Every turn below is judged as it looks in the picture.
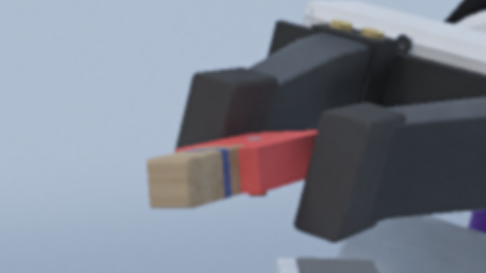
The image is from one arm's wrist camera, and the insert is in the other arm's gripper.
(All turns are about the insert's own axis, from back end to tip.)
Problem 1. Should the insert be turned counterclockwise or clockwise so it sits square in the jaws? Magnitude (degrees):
Clockwise, 19 degrees
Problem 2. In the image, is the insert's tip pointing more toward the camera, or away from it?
Toward
